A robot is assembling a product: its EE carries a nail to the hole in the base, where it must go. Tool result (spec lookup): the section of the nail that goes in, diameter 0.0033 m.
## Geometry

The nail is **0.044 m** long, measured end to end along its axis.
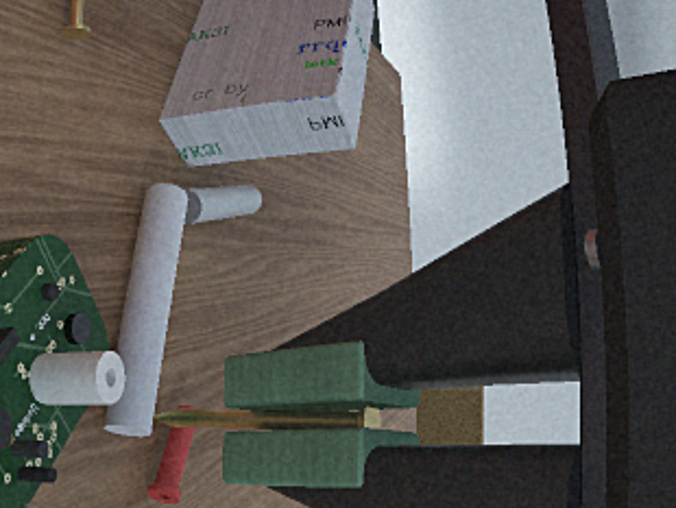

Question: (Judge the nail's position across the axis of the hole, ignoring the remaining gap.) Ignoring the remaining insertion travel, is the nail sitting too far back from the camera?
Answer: Yes.
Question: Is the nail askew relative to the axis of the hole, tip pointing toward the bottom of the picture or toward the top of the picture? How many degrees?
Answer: 0°
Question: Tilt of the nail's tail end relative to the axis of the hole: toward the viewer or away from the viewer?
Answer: Toward
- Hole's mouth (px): (110,377)
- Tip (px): (152,417)
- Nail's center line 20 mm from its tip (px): (243,419)
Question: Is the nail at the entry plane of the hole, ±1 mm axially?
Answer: No
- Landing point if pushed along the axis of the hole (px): (115,416)
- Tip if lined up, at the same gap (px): (148,376)
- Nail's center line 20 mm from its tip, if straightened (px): (250,419)
